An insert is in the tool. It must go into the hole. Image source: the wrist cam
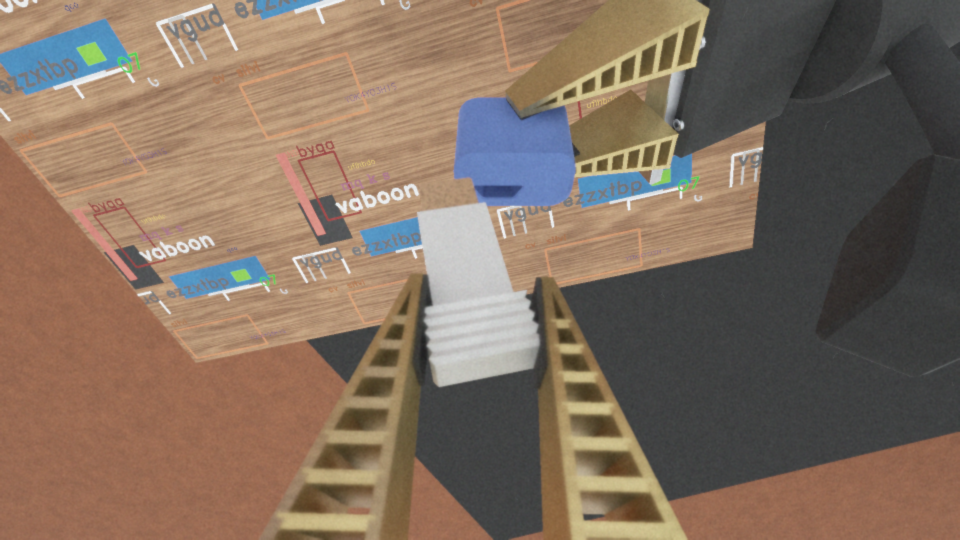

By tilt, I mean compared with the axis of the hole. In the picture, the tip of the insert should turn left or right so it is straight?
right
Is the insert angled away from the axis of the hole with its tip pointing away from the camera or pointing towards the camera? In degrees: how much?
1.3° away
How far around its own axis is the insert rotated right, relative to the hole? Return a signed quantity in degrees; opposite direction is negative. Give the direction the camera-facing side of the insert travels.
1.8
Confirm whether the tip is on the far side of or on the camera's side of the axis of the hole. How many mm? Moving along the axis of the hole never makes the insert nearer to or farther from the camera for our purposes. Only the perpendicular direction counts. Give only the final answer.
12.5 mm to the camera's side
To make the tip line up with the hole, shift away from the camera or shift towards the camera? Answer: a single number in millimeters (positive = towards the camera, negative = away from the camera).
-12.5
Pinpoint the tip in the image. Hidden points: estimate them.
(445, 186)
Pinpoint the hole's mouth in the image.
(497, 192)
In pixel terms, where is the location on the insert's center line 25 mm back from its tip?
(460, 249)
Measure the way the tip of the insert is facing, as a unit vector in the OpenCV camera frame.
[-0.21, -0.79, 0.58]
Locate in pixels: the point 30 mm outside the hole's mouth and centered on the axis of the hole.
(498, 262)
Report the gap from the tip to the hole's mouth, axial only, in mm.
11.9
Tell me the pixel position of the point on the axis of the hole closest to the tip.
(498, 217)
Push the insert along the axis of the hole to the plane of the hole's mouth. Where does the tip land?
(447, 160)
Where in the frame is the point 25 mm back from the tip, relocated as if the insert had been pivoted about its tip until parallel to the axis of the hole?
(438, 251)
